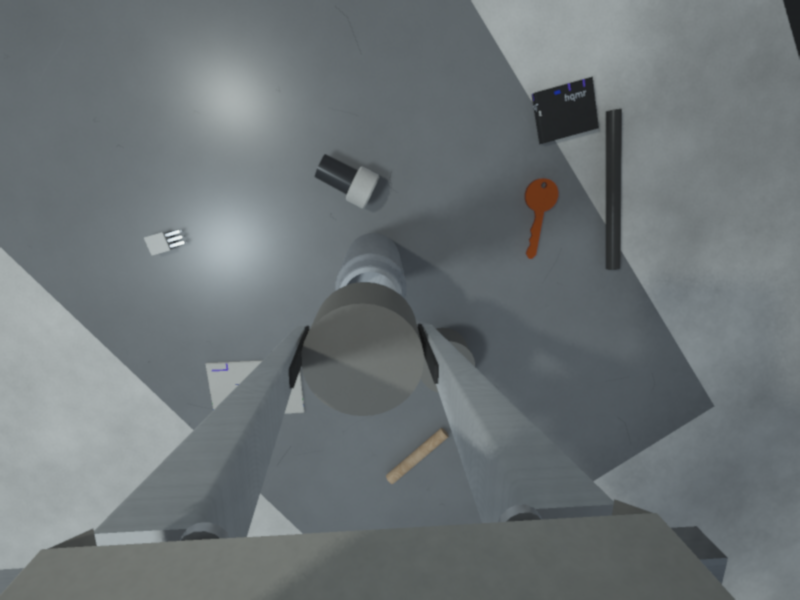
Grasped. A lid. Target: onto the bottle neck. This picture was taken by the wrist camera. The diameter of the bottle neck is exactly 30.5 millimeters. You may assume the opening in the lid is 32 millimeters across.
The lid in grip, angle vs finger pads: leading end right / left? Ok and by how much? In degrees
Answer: 2° right
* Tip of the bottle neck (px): (370, 298)
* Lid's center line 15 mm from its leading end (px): (364, 347)
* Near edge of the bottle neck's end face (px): (372, 267)
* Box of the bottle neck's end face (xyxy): [337, 267, 402, 329]
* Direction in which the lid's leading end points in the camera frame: [-0.04, -0.28, 0.96]
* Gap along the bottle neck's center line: 41.6 mm
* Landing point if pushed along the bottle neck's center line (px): (368, 299)
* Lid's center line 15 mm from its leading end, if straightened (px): (364, 347)
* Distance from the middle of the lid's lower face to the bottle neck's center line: 0.7 mm
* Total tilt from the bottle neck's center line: 0°
